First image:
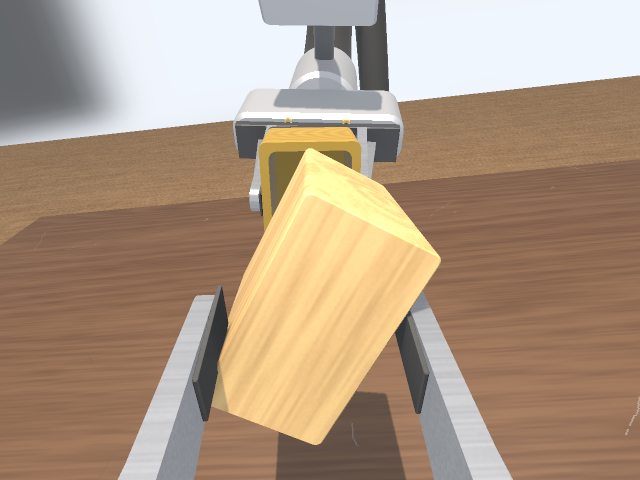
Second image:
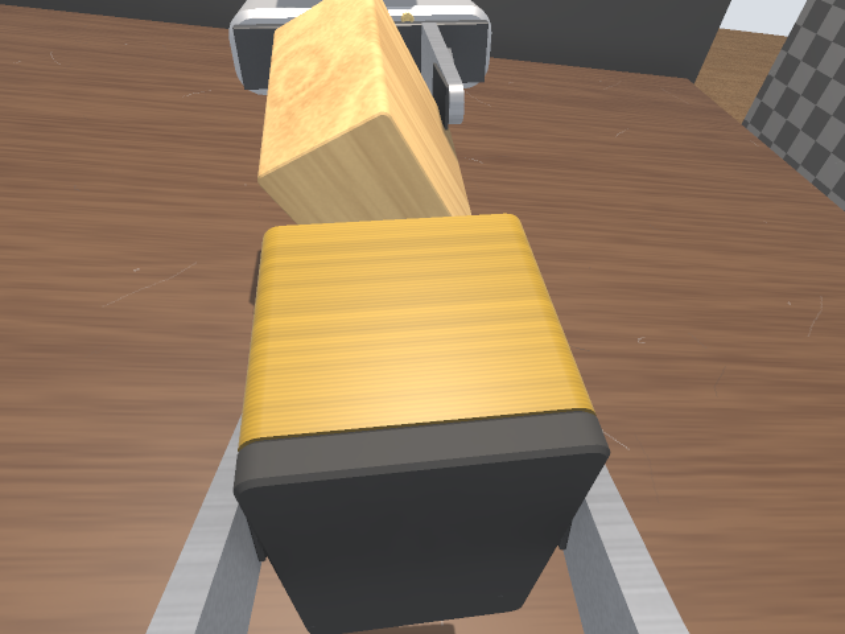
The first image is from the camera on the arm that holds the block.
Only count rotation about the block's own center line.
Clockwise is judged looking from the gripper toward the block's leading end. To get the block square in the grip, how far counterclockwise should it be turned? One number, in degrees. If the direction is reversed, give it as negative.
28.1
